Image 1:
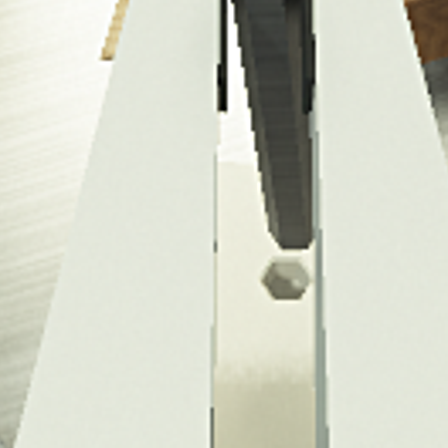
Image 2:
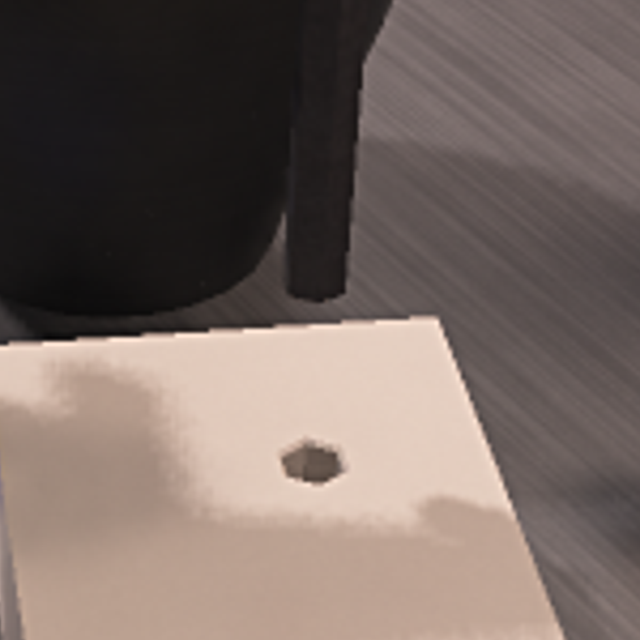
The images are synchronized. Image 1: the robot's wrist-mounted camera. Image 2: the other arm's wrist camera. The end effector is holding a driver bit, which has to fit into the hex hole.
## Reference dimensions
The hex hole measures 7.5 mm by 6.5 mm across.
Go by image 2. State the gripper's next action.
Swing the driver bit's tail end 5 degrees closer to the camera, pivoting on its leading end. Move the driver bit 1.7 mm right. Then guide it straight in.
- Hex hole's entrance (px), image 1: (286, 278)
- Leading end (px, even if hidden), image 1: (294, 231)
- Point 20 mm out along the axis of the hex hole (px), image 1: (293, 223)
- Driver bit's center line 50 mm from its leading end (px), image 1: (269, 20)
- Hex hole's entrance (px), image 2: (312, 461)
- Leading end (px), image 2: (313, 291)
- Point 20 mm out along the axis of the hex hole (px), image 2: (328, 301)
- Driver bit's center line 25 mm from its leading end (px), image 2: (330, 43)
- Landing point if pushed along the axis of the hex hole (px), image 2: (297, 462)
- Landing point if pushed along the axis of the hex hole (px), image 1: (287, 289)
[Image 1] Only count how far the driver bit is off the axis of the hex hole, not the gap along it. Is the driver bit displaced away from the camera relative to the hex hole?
No
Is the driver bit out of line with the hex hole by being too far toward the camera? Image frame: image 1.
Yes
